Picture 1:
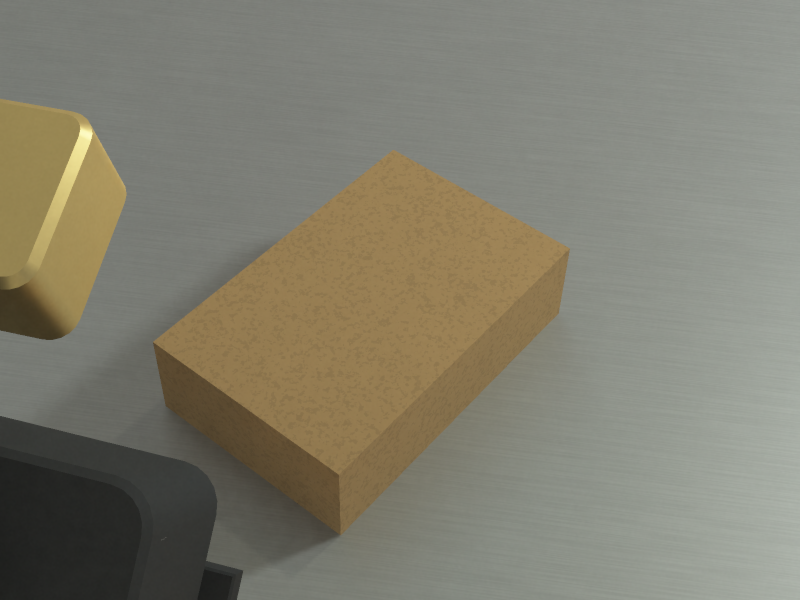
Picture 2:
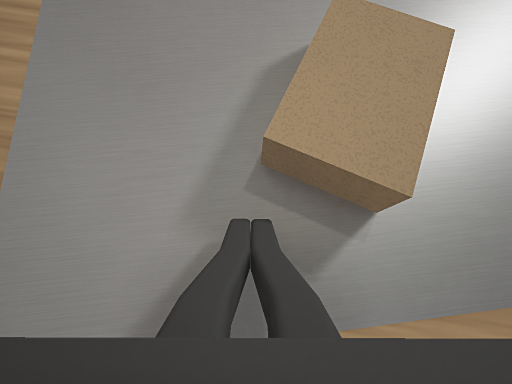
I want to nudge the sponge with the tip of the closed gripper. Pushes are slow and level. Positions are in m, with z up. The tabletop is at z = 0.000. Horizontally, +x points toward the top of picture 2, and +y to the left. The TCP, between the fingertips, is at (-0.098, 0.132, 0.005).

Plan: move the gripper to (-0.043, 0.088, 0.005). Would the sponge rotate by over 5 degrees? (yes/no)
no

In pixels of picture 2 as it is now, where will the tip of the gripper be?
(331, 129)

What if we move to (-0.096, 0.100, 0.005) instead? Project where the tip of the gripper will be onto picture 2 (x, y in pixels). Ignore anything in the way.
(317, 226)

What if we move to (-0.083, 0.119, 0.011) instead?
(278, 197)
